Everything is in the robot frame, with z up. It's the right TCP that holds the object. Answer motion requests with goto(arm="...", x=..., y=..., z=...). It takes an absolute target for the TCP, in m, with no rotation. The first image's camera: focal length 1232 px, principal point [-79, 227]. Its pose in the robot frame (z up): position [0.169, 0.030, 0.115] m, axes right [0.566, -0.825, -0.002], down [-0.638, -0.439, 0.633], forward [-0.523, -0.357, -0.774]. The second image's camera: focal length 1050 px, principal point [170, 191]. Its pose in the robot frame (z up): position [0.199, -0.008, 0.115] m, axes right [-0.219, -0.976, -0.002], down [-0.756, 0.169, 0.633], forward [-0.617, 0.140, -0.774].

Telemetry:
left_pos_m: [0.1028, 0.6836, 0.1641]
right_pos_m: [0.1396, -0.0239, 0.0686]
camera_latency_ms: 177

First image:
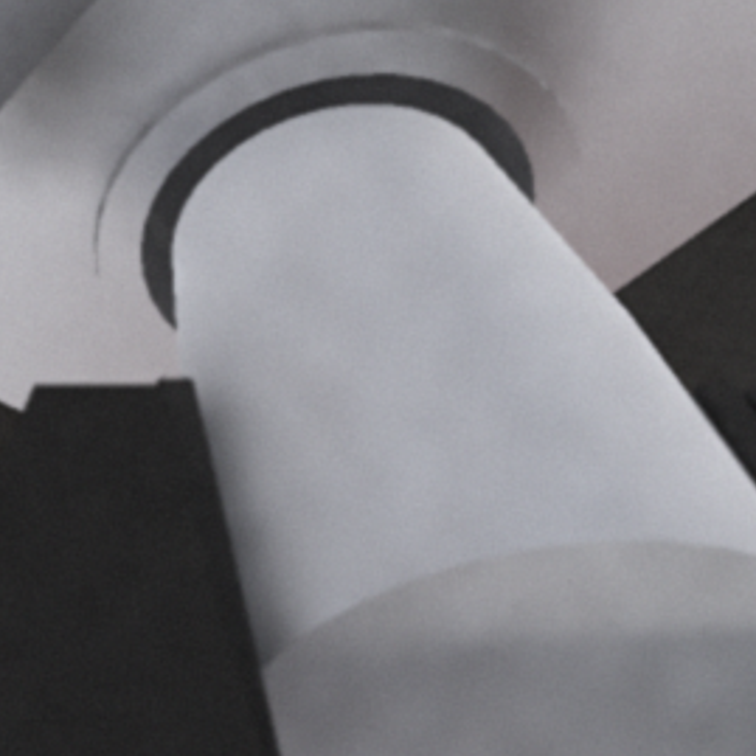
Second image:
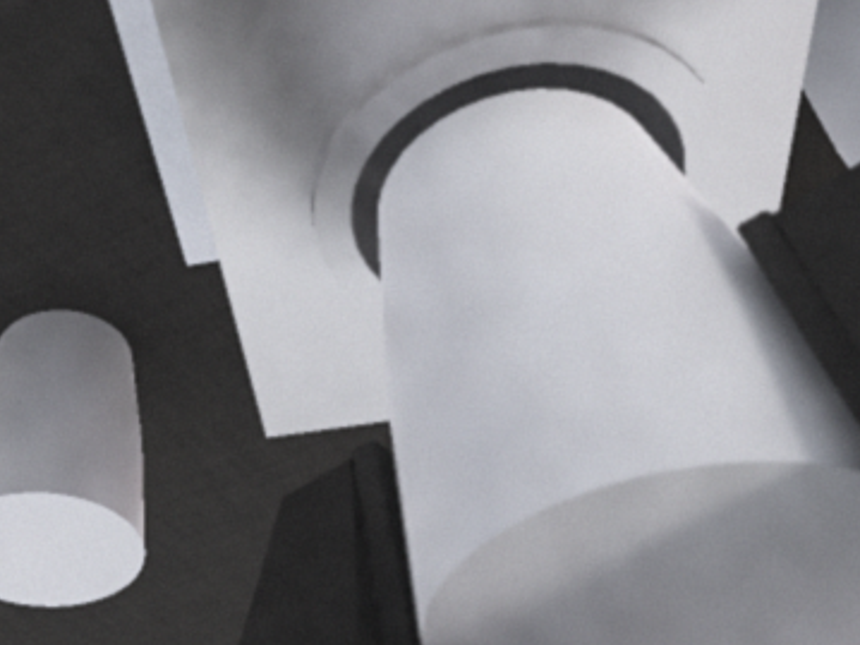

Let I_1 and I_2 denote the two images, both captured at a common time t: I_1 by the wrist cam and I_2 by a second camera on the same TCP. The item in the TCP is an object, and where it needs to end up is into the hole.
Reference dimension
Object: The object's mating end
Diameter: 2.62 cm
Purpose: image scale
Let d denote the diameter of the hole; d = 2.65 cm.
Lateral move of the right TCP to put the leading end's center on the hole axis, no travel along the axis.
goto(arm="right", x=0.1396, y=-0.0239, z=0.0686)

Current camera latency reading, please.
177 ms

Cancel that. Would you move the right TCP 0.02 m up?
goto(arm="right", x=0.1396, y=-0.0239, z=0.0886)
